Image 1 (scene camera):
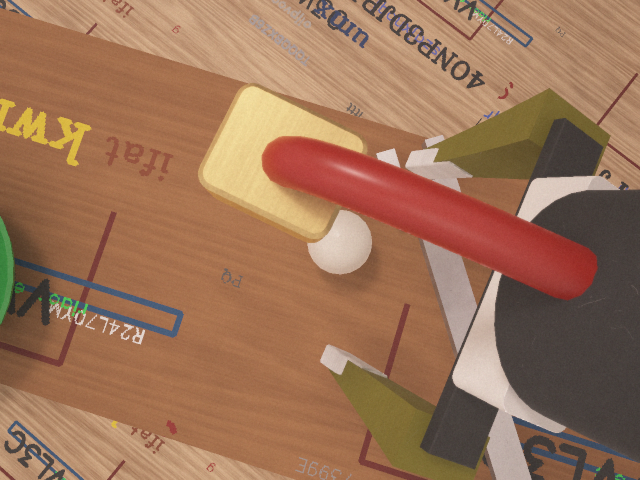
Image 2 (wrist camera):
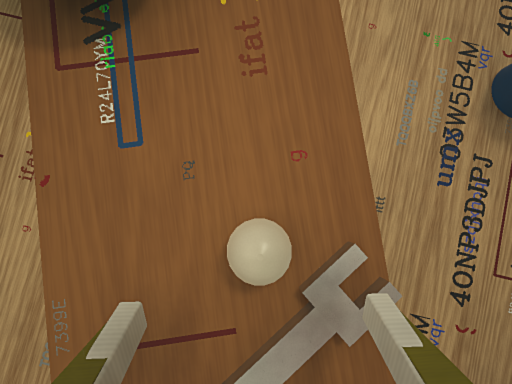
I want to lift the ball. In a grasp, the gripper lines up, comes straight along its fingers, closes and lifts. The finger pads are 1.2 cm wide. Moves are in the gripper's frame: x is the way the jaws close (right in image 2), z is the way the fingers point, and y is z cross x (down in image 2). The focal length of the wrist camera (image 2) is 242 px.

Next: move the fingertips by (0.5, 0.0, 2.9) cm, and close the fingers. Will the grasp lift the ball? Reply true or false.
true

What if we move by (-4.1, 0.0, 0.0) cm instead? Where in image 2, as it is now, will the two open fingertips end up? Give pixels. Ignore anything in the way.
(54, 317) and (275, 309)

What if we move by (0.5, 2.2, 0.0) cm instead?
(164, 348) and (368, 340)

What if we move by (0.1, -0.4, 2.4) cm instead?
(164, 271) and (347, 265)
